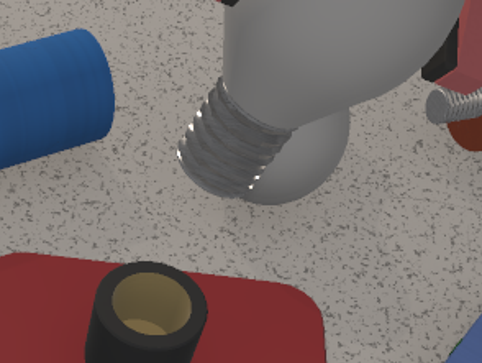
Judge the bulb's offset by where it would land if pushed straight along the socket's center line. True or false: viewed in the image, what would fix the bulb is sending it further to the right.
False
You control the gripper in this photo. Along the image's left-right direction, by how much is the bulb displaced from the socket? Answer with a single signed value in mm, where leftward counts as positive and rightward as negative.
-3 mm
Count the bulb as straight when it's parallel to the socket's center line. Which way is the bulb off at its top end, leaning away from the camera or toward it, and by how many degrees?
Away from the camera, 9°
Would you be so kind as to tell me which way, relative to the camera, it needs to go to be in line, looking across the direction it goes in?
Toward the camera
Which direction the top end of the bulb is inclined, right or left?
It is inclined to the right.
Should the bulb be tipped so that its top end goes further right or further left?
left
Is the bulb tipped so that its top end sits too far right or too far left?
right
